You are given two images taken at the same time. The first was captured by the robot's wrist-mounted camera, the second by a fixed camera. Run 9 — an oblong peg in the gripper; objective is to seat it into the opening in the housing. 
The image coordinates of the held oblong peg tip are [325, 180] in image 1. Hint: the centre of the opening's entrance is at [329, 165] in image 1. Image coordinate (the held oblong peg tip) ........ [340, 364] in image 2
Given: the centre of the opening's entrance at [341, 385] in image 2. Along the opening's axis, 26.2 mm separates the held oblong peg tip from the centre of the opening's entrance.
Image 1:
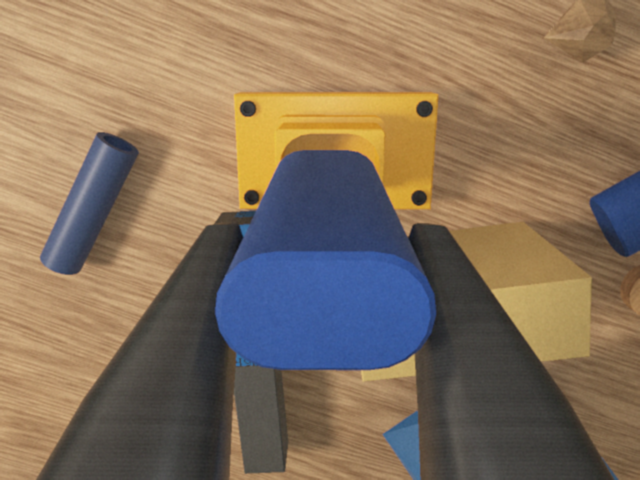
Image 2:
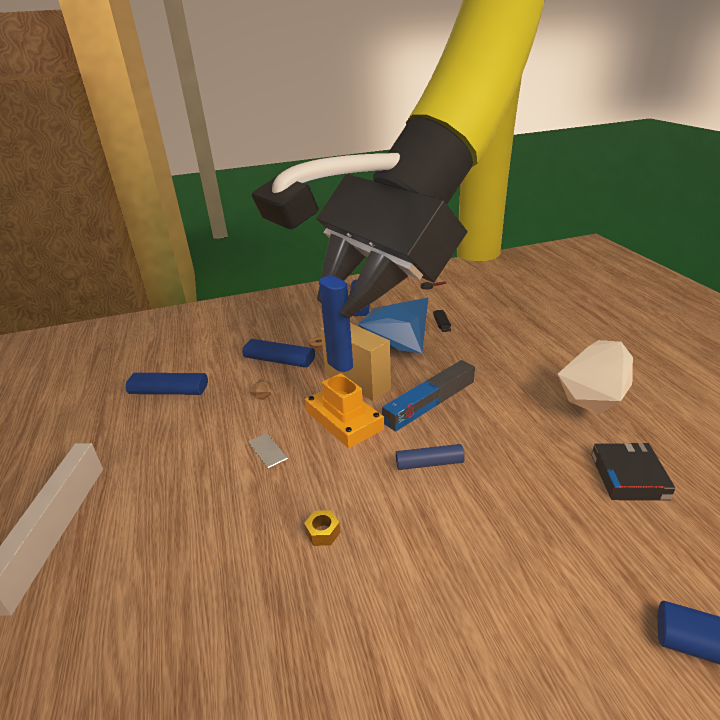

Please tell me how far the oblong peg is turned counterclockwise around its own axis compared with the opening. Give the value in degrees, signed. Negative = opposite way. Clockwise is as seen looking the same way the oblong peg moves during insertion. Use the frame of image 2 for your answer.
0
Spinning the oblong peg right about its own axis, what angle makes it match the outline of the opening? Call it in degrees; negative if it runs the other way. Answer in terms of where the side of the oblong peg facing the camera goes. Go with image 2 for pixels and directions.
0
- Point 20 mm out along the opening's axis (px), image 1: [330, 177]
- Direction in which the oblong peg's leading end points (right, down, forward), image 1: [0.01, -0.32, 0.95]
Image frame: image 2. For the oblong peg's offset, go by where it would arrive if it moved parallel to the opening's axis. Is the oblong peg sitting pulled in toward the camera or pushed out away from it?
Pulled in toward the camera, 1 mm.
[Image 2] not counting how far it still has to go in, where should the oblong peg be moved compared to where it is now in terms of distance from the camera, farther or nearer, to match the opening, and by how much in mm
farther, 1 mm
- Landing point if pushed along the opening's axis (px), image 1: [326, 164]
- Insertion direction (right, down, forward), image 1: [0.01, -0.32, 0.95]
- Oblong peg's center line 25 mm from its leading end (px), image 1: [325, 200]
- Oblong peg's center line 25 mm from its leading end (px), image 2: [338, 343]
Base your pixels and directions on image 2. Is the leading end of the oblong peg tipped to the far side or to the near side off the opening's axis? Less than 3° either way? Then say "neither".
neither
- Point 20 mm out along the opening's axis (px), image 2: [340, 369]
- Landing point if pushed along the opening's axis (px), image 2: [342, 385]
